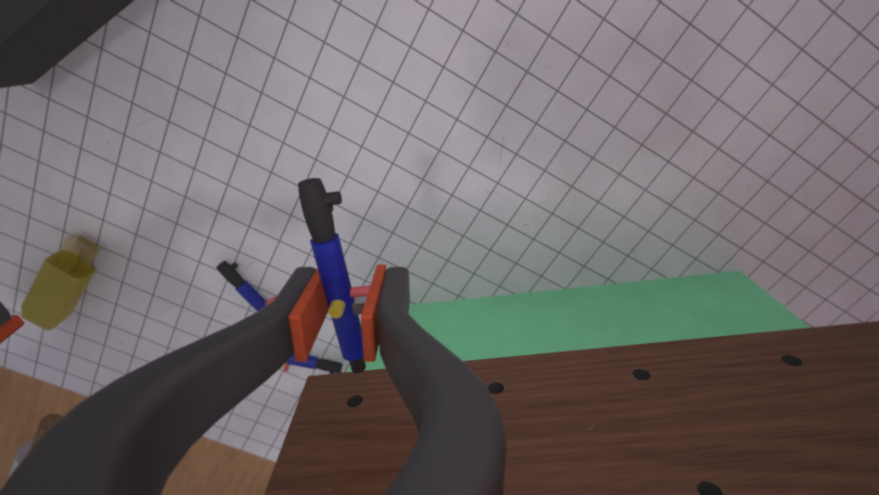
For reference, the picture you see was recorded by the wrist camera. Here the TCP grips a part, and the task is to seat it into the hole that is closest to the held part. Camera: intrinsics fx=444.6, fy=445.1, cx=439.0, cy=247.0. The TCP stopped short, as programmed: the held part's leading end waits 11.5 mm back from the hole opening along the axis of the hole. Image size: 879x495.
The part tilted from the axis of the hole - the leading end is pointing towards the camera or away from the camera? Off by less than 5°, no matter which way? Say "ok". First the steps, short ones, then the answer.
If it were straight, the part would be seen about 51° from end-on
It's seen about 50° from end-on
Its back end leans 51 - 50 = 1° towards the camera, so its leading end points away from the camera
Answer: ok
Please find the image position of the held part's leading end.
[358, 368]
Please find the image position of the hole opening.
[354, 401]
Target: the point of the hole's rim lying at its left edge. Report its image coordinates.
[346, 403]
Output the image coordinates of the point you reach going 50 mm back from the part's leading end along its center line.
[312, 192]
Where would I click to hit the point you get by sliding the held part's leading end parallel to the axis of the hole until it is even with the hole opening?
[367, 399]
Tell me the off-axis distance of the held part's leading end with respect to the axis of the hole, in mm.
3.5 mm
